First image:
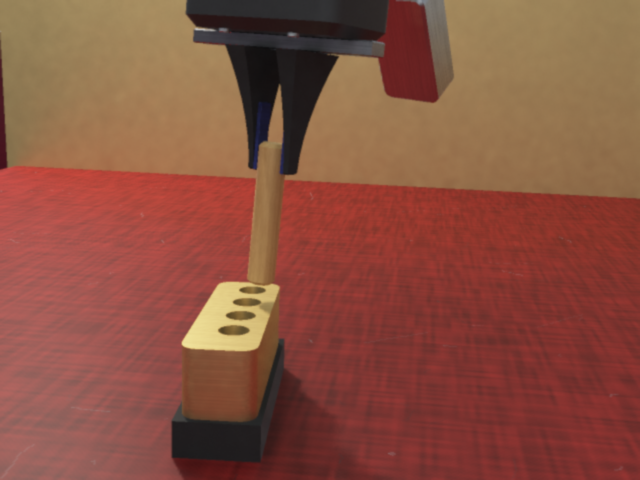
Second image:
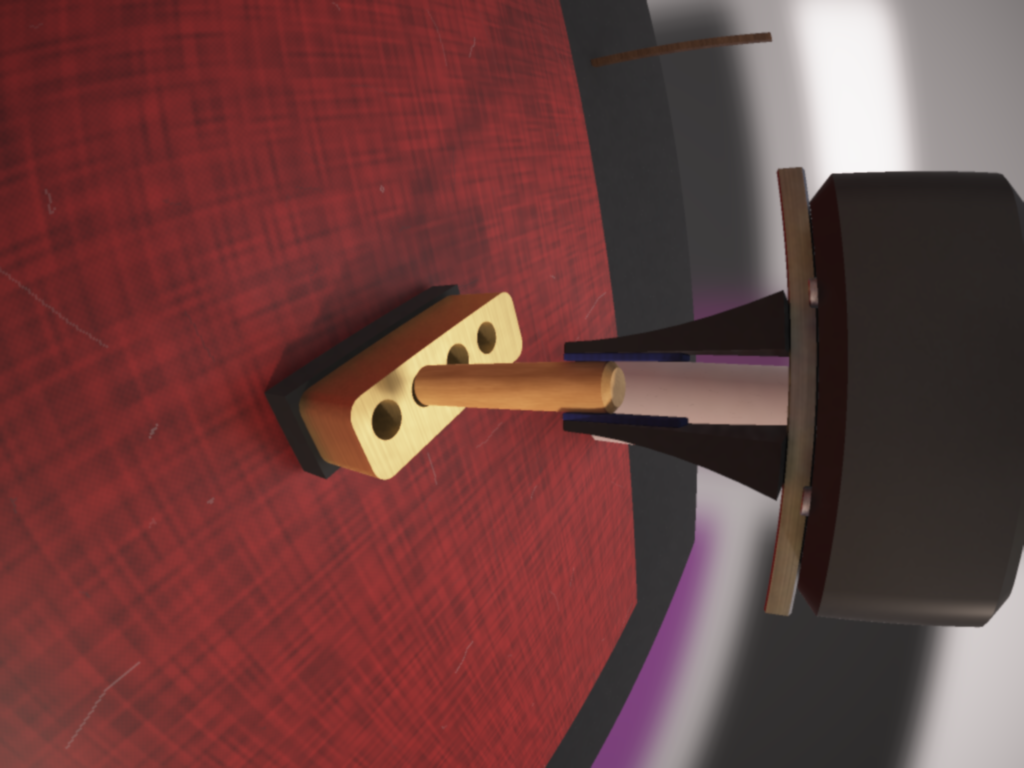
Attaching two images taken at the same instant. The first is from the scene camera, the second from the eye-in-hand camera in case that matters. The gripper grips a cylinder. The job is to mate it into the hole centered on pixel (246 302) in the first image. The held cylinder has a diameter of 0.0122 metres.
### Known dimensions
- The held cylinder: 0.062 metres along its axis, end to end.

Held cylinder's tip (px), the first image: (260, 282)
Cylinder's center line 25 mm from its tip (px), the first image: (265, 227)
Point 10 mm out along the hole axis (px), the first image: (247, 280)
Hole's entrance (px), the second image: (425, 388)
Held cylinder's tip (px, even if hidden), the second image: (425, 385)
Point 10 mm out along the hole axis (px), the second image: (448, 390)
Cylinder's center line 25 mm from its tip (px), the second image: (490, 385)
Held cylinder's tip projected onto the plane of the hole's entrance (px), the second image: (408, 383)
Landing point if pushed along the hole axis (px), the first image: (260, 298)

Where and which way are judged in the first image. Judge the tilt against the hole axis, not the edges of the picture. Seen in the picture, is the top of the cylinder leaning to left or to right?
right

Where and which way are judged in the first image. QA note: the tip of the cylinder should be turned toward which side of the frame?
Right

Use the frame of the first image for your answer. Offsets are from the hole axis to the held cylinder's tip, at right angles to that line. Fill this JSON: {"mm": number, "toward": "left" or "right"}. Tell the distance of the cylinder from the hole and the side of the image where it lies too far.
{"mm": 5.9, "toward": "right"}

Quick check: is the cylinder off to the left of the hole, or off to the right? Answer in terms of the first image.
It's off to the right.

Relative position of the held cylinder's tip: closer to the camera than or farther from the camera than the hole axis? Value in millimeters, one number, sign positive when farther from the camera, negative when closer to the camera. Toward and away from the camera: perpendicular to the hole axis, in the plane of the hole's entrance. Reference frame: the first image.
5.2

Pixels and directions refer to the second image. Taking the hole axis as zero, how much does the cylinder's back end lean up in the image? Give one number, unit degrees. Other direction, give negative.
3

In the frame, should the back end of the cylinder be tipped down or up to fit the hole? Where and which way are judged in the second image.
down
